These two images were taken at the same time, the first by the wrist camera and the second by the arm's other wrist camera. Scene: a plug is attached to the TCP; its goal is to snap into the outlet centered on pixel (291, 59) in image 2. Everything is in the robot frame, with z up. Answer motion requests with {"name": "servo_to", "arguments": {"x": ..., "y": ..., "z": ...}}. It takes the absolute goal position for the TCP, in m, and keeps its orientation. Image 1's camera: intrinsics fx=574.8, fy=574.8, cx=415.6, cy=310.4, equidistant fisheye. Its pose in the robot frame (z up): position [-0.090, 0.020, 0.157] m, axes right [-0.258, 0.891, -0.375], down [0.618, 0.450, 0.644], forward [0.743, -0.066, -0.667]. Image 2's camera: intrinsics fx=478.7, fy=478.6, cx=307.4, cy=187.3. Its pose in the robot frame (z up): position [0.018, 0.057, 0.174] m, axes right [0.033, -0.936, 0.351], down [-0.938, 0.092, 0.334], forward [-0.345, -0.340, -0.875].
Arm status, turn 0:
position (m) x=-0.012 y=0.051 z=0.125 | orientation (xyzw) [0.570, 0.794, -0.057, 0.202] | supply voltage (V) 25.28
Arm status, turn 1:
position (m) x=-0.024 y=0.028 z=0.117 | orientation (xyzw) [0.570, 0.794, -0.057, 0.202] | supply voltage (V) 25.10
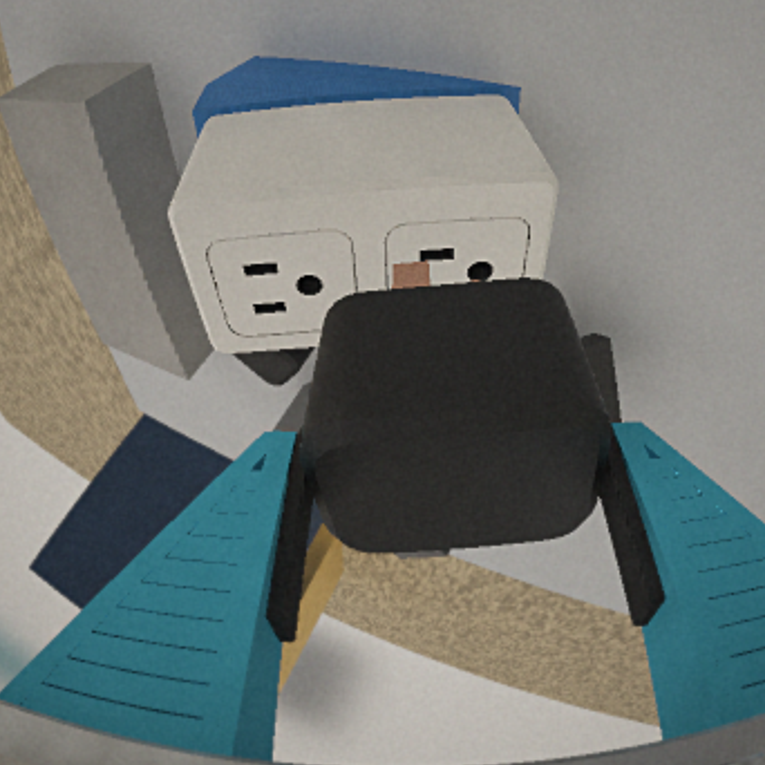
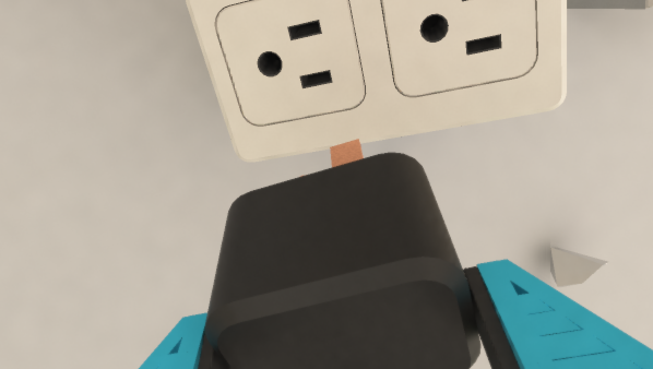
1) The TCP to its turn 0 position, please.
{"name": "servo_to", "arguments": {"x": -0.012, "y": 0.051, "z": 0.125}}

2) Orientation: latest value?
[0.570, 0.794, -0.057, 0.202]

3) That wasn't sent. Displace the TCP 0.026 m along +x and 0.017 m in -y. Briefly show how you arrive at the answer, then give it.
Now at x=-0.024 y=0.028 z=0.117
Move by x=0.026 y=-0.017 z=0.000
x: -0.024 + 0.026 = 0.002
y: 0.028 - 0.017 = 0.011
z: 0.117 + 0.000 = 0.117
Answer: {"name": "servo_to", "arguments": {"x": 0.002, "y": 0.011, "z": 0.117}}

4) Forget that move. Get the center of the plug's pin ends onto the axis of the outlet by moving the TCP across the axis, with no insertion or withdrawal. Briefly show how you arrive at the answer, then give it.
Now at x=-0.024 y=0.028 z=0.117
Move by x=0.018 y=0.013 z=-0.004
x: -0.024 + 0.018 = -0.006
y: 0.028 + 0.013 = 0.041
z: 0.117 - 0.004 = 0.113
Answer: {"name": "servo_to", "arguments": {"x": -0.006, "y": 0.041, "z": 0.113}}
